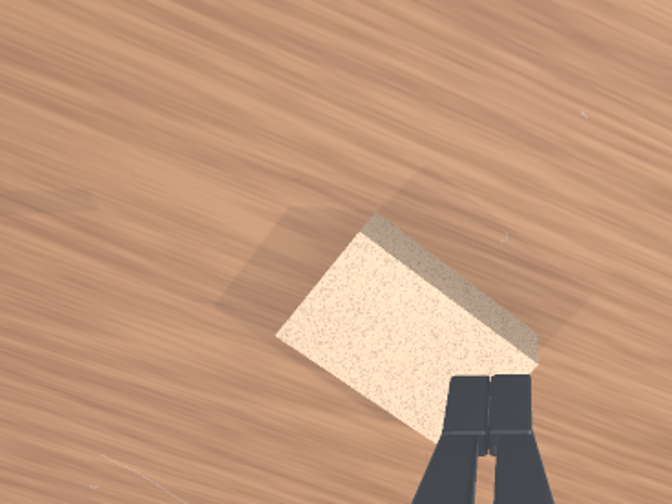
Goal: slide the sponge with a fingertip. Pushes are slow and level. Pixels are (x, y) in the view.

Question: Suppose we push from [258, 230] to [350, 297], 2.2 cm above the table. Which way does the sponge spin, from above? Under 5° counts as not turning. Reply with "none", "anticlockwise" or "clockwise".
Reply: none
